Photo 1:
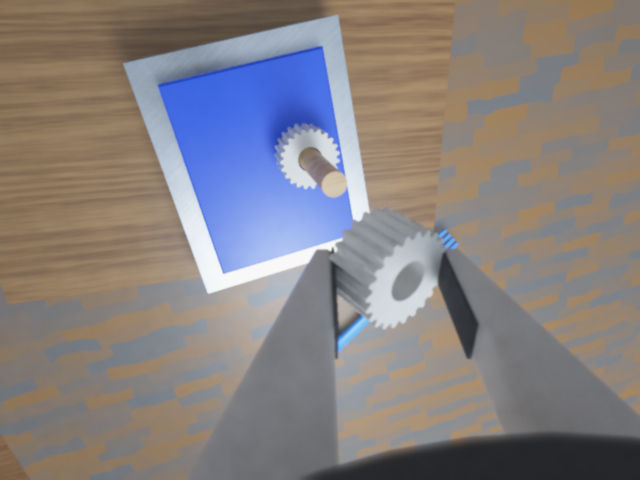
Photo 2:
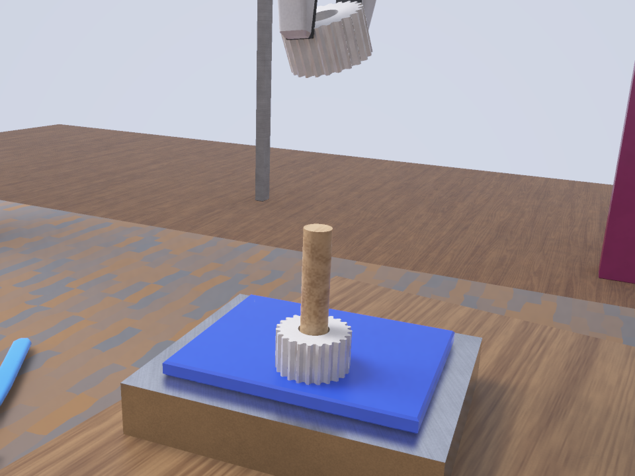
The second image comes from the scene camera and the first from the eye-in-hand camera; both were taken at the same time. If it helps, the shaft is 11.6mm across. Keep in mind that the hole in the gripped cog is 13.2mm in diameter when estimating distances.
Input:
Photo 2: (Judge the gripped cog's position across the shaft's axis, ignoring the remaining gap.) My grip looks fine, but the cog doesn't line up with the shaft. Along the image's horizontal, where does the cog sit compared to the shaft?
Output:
To the right of it.
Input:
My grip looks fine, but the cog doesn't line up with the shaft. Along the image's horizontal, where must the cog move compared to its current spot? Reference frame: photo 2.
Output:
To the left of it.
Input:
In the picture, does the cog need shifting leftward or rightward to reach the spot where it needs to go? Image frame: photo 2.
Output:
It needs shifting leftward.
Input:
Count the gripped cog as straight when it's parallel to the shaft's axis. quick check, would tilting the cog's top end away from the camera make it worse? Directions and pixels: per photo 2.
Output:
no
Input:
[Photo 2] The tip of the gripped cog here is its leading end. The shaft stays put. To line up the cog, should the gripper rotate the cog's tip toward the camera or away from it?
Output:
Rotate the tip 16° toward the camera.
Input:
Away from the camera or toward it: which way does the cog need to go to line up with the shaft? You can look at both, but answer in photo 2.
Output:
toward
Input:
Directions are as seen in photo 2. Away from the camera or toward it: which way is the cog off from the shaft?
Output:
away
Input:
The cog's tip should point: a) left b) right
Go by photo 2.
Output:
a
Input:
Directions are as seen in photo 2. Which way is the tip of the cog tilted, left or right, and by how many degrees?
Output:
Right, 16 degrees
